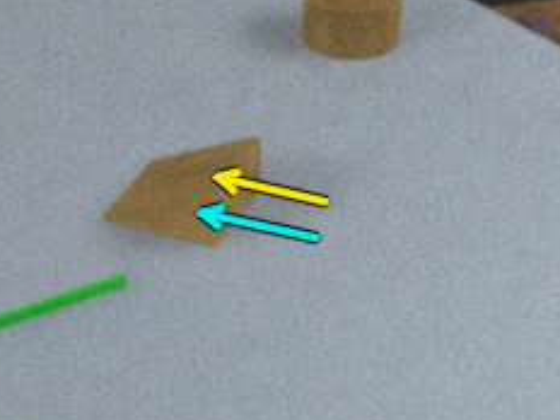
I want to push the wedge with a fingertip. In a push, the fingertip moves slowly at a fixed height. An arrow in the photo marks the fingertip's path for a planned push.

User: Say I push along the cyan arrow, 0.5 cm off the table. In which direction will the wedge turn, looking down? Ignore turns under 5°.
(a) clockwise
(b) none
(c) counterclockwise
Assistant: a
